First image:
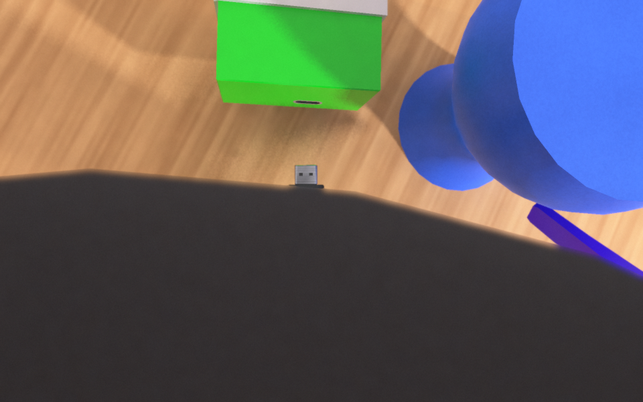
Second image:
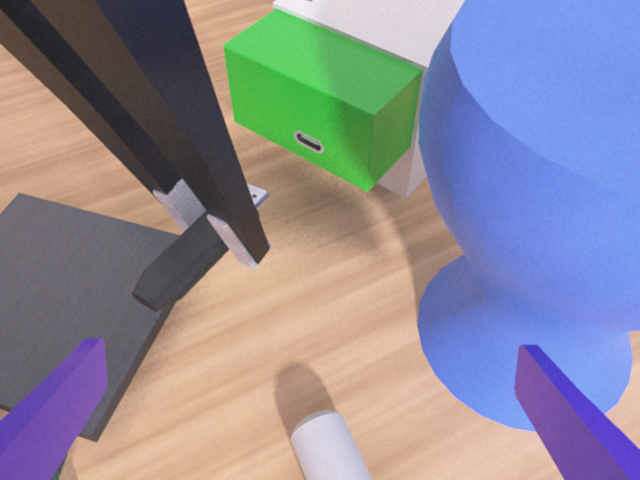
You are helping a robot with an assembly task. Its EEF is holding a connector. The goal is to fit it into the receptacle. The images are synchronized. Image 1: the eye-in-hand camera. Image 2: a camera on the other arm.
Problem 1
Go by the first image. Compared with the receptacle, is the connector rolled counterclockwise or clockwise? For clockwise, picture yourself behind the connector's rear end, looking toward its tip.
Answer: Counterclockwise
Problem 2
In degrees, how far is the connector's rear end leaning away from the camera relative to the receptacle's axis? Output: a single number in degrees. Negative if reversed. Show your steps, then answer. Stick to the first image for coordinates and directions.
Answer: If it were straight, the connector would be seen about 85° from end-on
It's seen about 87° from end-on
Its rear end leans 87 - 85 = 2° away from the camera, so its tip points towards the camera
Final answer: 2
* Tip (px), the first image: [305, 165]
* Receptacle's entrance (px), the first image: [307, 102]
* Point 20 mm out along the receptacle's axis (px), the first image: [306, 157]
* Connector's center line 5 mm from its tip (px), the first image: [306, 179]
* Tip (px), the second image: [258, 189]
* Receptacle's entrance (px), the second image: [308, 141]
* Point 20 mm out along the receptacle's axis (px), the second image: [263, 181]
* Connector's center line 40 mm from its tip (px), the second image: [153, 292]
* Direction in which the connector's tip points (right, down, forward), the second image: [0.58, -0.66, 0.48]
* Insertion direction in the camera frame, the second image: [0.60, -0.62, 0.50]
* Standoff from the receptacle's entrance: 22.5 mm
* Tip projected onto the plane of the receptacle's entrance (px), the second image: [308, 144]
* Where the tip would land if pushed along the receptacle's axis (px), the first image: [307, 103]
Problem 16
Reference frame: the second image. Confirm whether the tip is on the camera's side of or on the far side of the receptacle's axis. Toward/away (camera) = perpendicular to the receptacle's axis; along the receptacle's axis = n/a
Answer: Far side
